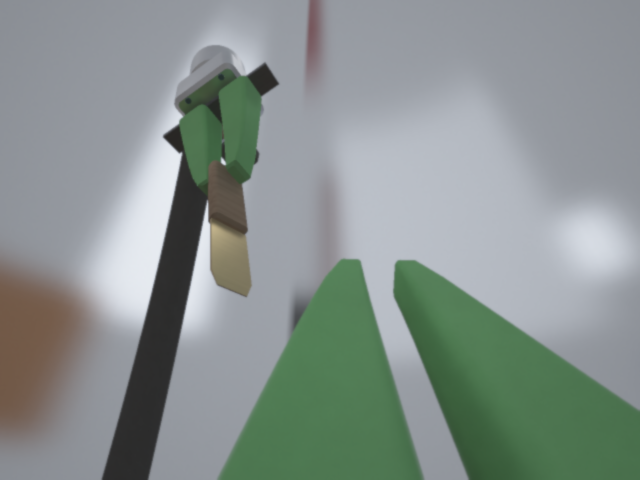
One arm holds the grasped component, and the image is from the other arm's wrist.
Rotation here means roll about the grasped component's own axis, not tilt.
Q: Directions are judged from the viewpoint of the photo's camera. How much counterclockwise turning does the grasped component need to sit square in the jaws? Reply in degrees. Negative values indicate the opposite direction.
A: -18

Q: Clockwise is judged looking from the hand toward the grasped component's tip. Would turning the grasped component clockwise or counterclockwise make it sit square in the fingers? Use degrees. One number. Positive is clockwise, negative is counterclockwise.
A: -18
